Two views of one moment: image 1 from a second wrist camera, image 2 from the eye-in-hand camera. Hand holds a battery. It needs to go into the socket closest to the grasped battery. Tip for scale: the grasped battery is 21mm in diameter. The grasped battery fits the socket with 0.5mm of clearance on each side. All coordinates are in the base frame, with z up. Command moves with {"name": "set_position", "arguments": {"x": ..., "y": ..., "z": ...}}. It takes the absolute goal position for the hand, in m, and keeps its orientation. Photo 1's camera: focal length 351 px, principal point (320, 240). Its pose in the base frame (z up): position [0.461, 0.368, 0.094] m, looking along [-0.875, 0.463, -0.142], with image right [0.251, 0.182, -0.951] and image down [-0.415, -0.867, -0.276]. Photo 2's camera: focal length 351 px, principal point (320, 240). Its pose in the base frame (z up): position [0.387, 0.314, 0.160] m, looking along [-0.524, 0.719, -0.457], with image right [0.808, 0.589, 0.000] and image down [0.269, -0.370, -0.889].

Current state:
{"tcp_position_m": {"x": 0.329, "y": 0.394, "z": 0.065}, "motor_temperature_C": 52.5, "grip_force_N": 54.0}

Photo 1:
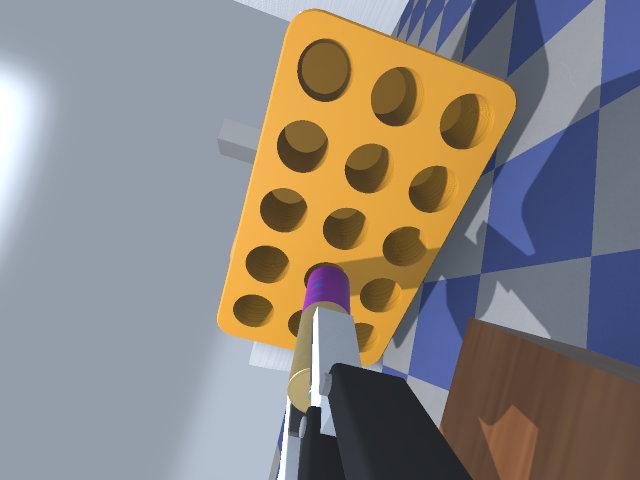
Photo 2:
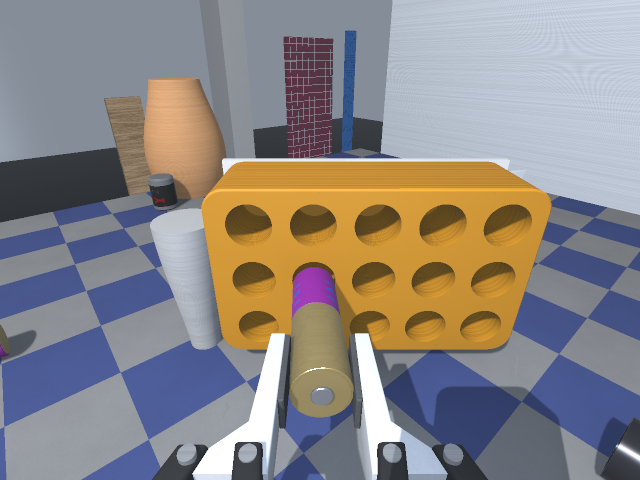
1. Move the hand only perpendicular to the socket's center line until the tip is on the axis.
{"name": "set_position", "arguments": {"x": 0.329, "y": 0.394, "z": 0.067}}
